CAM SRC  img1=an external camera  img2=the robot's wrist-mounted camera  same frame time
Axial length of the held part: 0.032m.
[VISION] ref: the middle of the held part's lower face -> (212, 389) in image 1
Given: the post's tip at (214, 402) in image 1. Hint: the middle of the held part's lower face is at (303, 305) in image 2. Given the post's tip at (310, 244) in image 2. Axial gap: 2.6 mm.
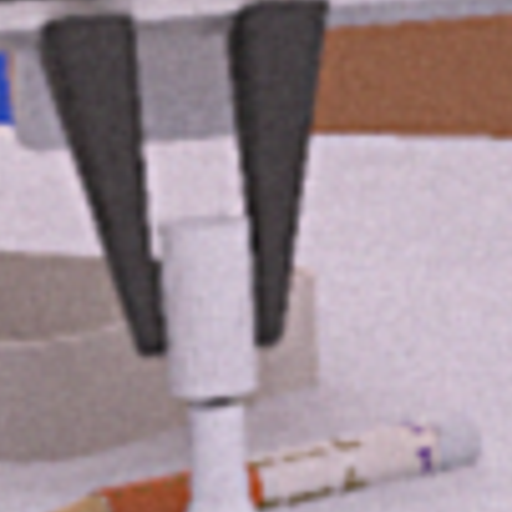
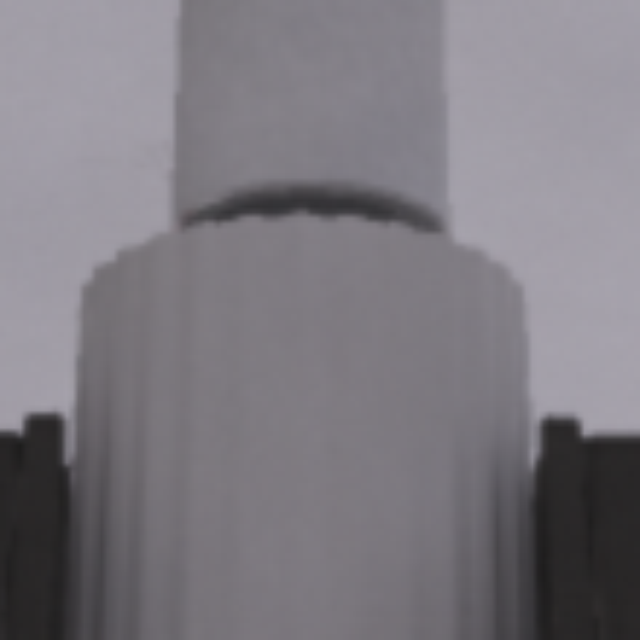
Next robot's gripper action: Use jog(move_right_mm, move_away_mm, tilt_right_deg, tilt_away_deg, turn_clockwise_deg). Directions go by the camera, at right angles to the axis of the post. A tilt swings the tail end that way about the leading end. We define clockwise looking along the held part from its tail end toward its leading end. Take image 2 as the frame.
jog(0.3, 0.5, 0, 0, 0)
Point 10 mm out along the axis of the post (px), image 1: (211, 350)
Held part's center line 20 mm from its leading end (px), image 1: (206, 284)
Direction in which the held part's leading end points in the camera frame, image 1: [0.07, 0.96, 0.26]
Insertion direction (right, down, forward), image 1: [0.08, 0.96, 0.25]
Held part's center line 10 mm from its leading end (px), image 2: (301, 586)
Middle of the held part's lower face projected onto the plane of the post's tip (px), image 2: (303, 238)
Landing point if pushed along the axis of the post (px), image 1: (213, 402)
